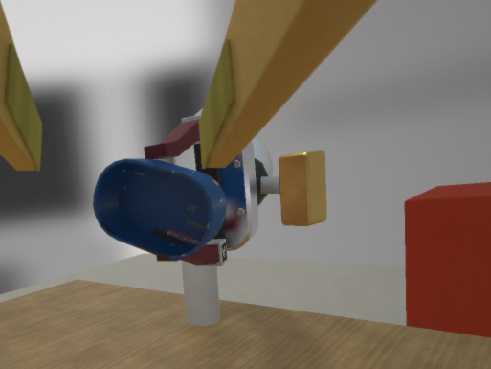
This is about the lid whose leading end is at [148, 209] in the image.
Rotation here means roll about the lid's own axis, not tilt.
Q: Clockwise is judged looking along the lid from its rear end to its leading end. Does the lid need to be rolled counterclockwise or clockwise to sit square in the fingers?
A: clockwise
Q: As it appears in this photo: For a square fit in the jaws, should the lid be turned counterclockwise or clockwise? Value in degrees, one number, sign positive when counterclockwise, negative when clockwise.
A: +23
